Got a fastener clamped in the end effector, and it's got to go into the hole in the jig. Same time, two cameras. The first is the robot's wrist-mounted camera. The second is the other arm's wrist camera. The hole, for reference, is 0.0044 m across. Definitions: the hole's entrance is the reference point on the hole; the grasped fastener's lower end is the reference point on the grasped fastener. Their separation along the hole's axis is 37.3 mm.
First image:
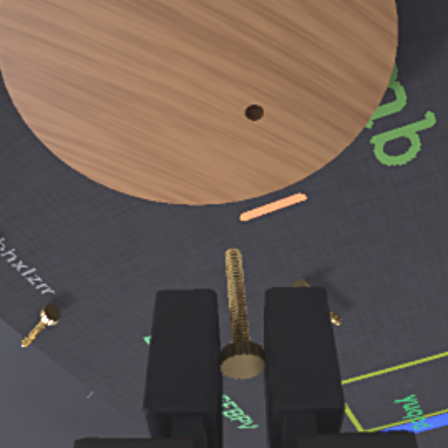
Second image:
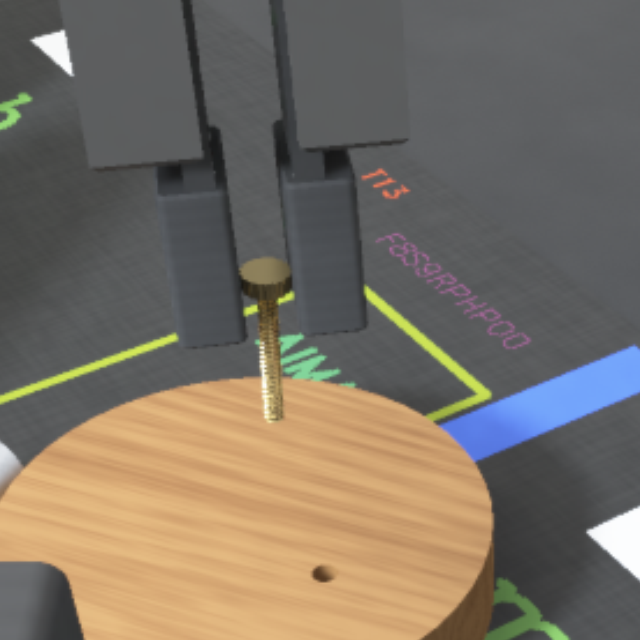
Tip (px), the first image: [233, 253]
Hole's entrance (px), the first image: [254, 112]
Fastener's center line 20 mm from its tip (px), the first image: [240, 341]
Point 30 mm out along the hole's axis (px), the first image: [260, 199]
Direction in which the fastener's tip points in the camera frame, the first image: [-0.09, -0.79, 0.61]
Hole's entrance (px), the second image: [325, 573]
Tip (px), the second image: [274, 417]
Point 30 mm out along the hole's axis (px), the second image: [310, 427]
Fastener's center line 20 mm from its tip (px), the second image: [267, 301]
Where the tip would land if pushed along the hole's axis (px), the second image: [296, 604]
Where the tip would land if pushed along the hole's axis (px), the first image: [231, 137]

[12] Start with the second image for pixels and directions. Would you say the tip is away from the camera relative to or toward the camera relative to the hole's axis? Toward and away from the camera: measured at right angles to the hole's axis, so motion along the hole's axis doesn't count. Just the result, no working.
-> Toward

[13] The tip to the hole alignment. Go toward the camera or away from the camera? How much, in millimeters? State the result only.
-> Away, 7 mm

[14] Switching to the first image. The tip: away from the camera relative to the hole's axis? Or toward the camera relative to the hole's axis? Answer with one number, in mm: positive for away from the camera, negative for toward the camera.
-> 7

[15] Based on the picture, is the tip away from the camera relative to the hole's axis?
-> Yes
